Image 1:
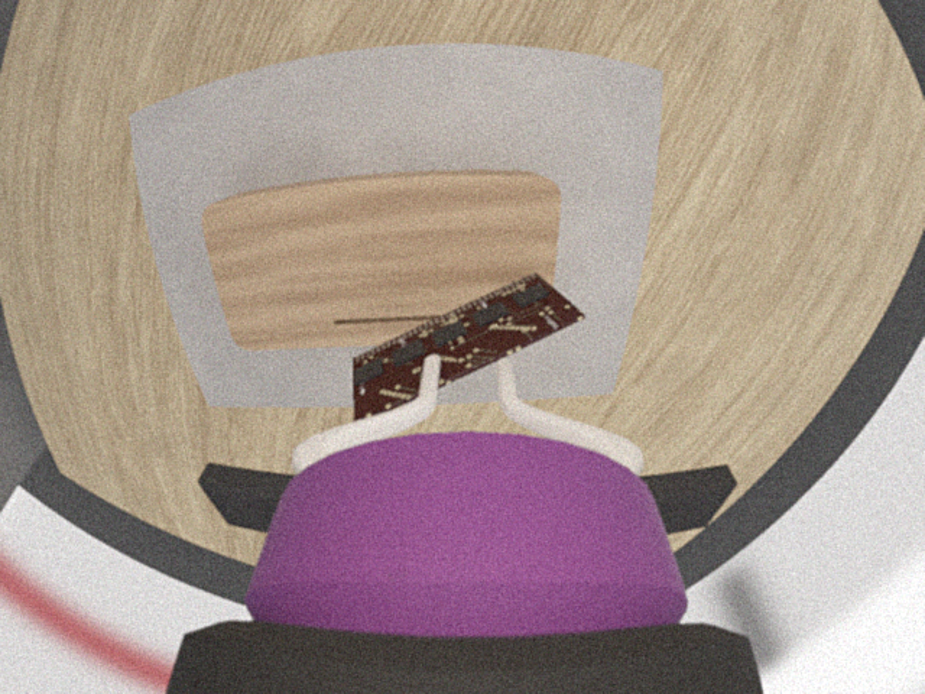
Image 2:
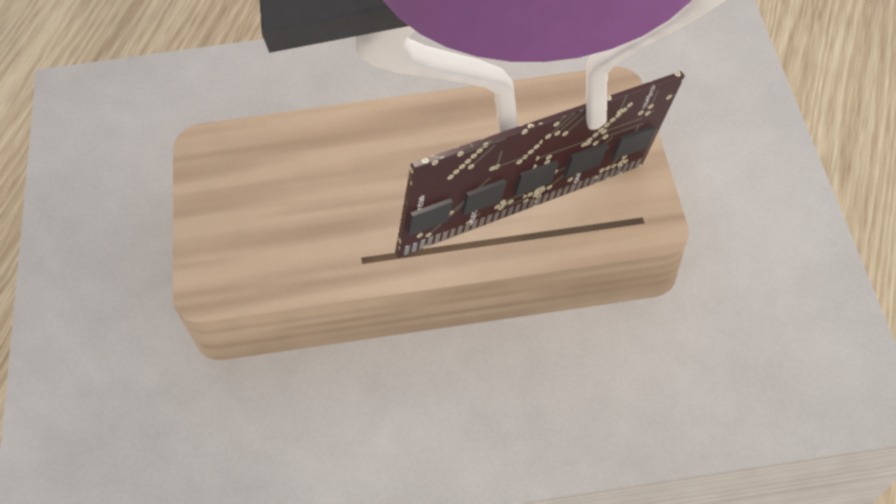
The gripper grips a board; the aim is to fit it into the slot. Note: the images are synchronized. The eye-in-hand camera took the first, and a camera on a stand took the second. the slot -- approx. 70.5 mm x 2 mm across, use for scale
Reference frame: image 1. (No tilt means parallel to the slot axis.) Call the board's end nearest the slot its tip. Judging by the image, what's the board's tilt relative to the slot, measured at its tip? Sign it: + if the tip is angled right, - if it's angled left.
-11°
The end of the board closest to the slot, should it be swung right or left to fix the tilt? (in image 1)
It should be swung right.
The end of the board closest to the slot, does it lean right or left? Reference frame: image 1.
It leans left.
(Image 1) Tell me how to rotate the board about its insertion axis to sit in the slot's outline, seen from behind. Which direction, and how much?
Clockwise, 21 degrees
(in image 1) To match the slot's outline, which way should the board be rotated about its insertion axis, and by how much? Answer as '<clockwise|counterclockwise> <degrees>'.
clockwise 21
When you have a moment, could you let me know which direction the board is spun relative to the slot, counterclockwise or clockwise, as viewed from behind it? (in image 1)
Counterclockwise
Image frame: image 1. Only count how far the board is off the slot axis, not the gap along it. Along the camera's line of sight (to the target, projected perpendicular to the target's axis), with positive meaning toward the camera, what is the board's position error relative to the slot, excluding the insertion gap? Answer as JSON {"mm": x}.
{"mm": 4}
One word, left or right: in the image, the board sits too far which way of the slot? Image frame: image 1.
right
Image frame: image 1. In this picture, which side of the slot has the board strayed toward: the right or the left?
It has strayed toward the right.
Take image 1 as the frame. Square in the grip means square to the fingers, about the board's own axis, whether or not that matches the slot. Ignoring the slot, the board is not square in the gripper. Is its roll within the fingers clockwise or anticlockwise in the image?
Anticlockwise
